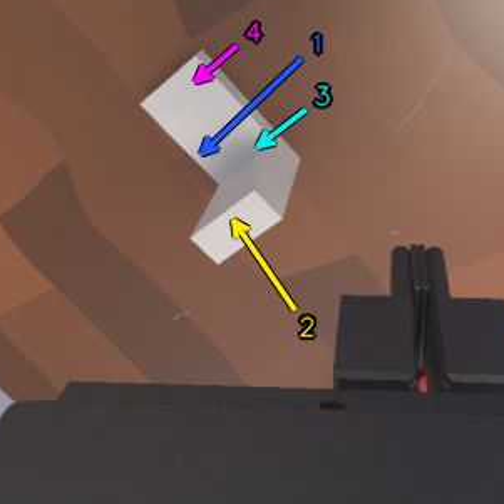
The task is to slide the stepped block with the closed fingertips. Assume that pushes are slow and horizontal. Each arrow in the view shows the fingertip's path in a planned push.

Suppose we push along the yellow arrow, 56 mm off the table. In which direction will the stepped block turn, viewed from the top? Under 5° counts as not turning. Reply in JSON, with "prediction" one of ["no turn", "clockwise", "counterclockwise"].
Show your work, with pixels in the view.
The push goes from (293, 308) to (234, 221).
In the view, it goes mostly up.
The center of mass is at (235, 167). Projected to the push's height, it's at (219, 198).
The push's line passes through the center of mass.
Pushing up, through the center of mass, slides it with almost no turn.
Answer: {"prediction": "no turn"}
